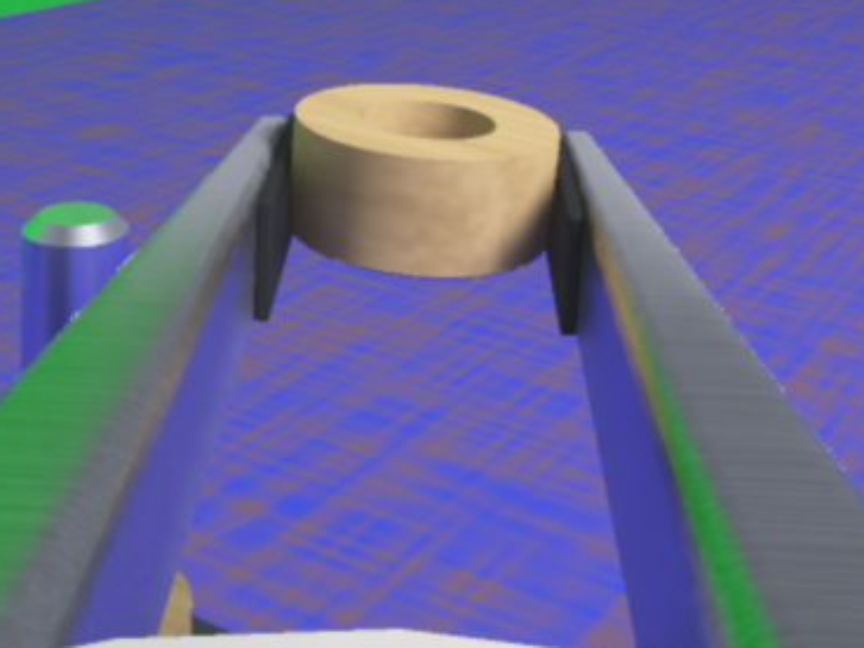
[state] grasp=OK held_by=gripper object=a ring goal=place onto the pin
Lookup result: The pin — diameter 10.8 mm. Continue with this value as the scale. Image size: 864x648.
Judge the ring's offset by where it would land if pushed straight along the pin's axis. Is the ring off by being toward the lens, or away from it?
Toward the lens, 11.2 mm.
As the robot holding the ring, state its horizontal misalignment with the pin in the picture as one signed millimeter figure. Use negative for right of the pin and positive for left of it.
-34.0 mm
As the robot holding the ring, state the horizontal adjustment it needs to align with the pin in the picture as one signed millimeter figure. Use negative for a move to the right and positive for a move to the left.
+34.0 mm
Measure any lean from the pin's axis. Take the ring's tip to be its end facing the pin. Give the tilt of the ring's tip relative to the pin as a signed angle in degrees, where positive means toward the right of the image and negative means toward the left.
-2°
